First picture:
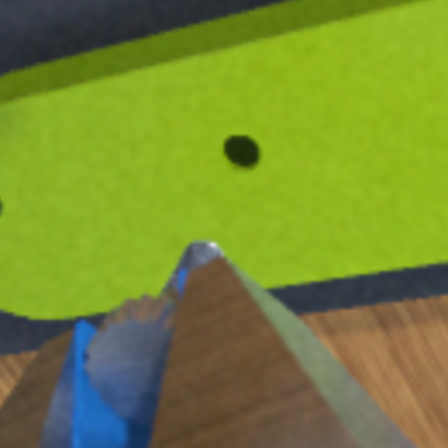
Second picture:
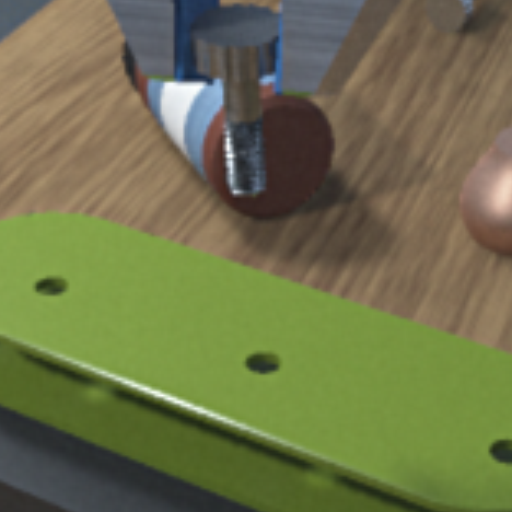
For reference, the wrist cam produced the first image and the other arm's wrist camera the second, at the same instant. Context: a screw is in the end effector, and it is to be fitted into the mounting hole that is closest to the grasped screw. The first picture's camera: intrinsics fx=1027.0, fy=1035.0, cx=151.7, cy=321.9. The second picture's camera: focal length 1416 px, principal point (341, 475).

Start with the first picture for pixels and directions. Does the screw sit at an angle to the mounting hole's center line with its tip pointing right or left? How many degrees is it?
right, 3°
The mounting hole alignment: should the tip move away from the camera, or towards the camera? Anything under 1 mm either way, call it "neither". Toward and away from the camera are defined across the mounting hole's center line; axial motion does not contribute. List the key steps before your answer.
The first picture: tip at (204, 259), mounting hole at (240, 153)
The second picture: tip at (247, 186), mounting hole at (263, 362)
Let g be the gap along the axis, d the offset away from the first picture's camera, and s the offset to the right in the first picture
s ≈ 0.9 mm
In the first picture it looks 14.5 mm out along the axis: 0.46 g + 0.89 d - 0.01 s = 14.5
In the second picture it looks 28.3 mm out along the axis: 0.81 g + 0.2 d + 0.55 s = 28.3
Solving: g = 34.7 mm, d = -1.7 mm
Final answer: away
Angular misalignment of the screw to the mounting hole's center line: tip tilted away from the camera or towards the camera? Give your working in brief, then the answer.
Tip at (204, 259)
20 mm back along its center line: (163, 339)
If it were straight, that would be at (169, 347)
The difference has a component of 4.7 px towards the camera
At about 6.74 px/mm, that's 4.7 / 6.74 = 0.7 mm
Its back end leans asin(0.7 / 20) = 2° that way, so its tip points away from the camera
Final answer: away
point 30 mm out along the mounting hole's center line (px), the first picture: (201, 248)
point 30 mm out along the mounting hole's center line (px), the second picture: (258, 211)
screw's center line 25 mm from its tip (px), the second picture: (238, 39)
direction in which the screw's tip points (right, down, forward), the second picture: [0.01, 0.73, 0.69]
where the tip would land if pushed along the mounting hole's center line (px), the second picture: (254, 361)
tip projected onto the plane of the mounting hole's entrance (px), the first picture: (248, 148)
